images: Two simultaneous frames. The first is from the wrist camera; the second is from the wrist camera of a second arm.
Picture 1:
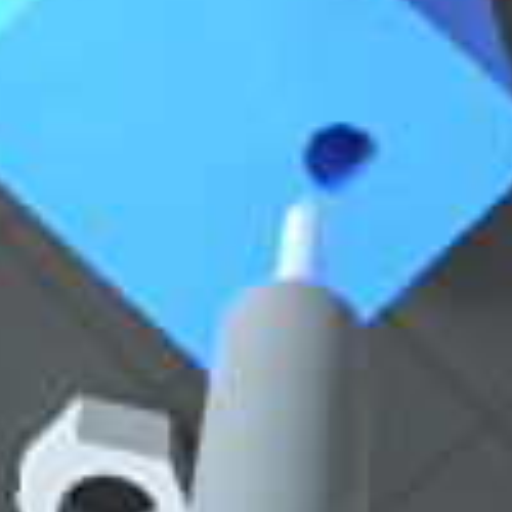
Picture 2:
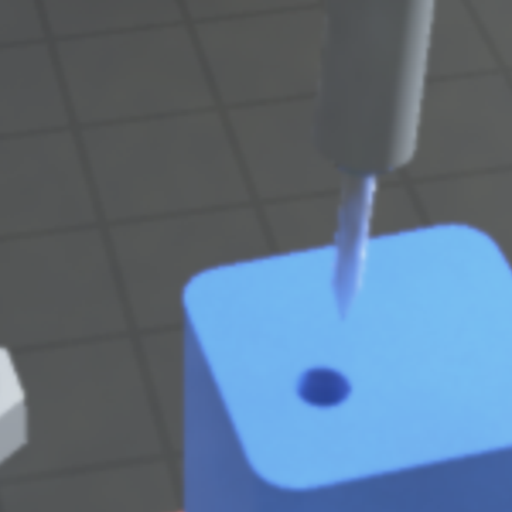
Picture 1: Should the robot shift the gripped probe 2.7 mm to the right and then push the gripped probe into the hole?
Not yet. Tilt the gripped probe's tail end 5 degrees to the right, pivoting on its tip. Then make that move, and slide it straight in.
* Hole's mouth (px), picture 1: (342, 159)
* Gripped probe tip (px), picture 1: (310, 197)
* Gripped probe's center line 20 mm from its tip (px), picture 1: (296, 337)
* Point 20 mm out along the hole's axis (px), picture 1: (362, 293)
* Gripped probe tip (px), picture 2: (341, 319)
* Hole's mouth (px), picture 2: (322, 387)
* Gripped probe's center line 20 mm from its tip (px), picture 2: (361, 155)
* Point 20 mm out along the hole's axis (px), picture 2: (329, 237)
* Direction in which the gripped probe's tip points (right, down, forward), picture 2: [-0.04, 0.88, 0.48]
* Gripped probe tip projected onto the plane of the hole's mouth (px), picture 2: (339, 372)
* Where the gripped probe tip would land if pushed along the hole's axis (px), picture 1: (304, 152)
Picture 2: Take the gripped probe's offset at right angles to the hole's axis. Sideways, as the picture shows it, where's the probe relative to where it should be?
Too far right
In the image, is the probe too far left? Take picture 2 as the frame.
No
